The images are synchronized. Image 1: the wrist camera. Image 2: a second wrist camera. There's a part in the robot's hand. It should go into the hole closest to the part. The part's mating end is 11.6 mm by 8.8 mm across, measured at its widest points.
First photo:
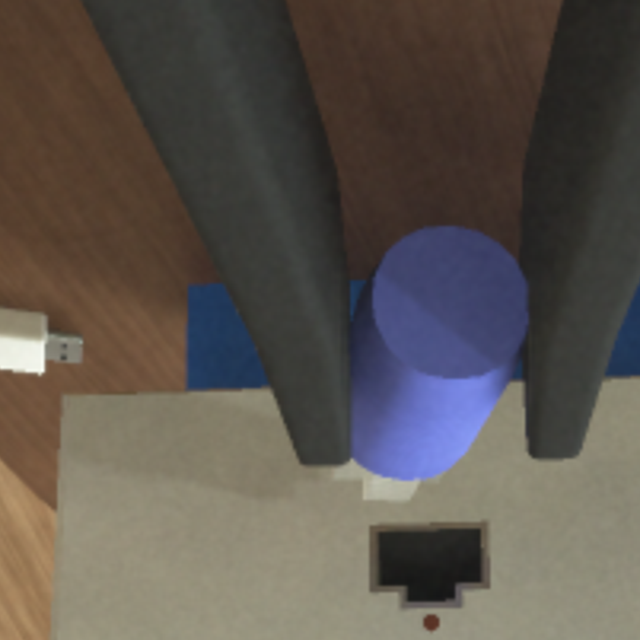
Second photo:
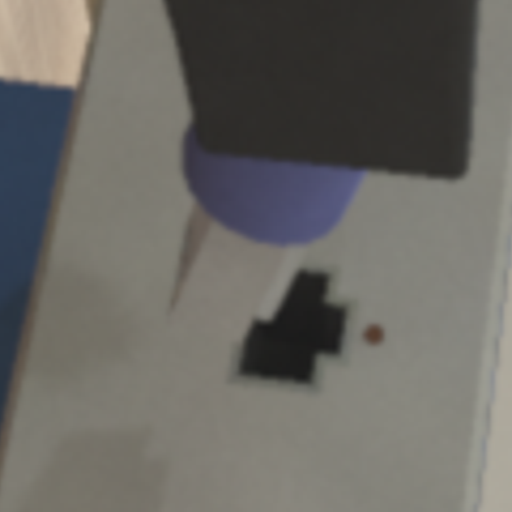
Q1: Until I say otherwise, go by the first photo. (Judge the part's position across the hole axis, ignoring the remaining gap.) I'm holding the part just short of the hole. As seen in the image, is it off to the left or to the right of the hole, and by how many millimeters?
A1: To the left, 4 mm
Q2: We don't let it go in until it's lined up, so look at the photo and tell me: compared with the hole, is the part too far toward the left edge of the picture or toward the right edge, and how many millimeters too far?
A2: Toward the left edge, 4 mm
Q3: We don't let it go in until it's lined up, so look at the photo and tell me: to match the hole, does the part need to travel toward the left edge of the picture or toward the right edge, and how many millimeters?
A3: Toward the right edge, 4 mm
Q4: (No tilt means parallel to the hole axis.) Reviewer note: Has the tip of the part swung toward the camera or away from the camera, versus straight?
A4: The tip has swung 18° away from the camera.
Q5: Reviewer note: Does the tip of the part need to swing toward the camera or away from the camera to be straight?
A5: The tip needs to swing 18° toward the camera.
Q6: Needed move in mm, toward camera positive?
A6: 6 mm
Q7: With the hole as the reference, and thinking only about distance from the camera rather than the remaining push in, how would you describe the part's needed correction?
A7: Closer to the camera
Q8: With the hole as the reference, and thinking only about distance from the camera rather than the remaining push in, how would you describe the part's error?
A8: Further from the camera than the target
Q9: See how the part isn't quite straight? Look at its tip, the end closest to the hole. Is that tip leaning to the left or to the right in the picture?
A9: Left
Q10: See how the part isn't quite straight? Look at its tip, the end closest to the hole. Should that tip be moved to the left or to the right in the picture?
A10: Right
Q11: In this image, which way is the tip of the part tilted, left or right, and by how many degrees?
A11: Left, 9 degrees
